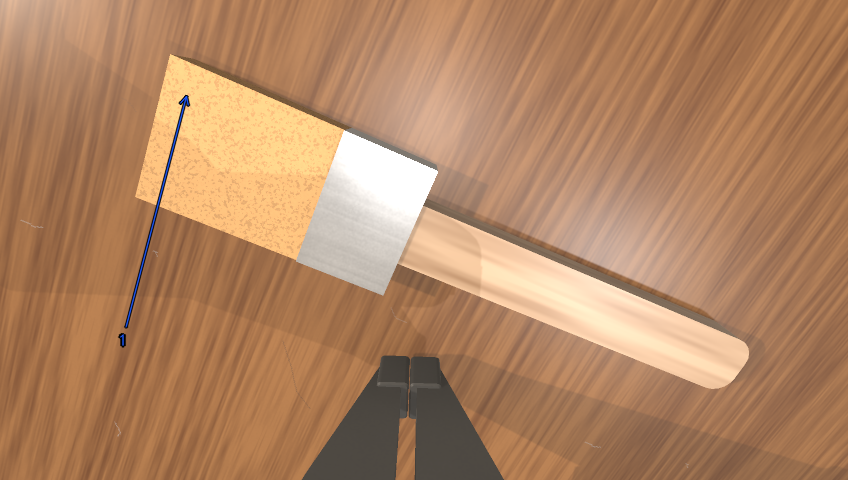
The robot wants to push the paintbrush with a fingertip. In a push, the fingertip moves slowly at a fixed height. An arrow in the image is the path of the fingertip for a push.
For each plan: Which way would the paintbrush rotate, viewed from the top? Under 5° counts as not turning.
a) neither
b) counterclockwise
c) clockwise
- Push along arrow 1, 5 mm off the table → c
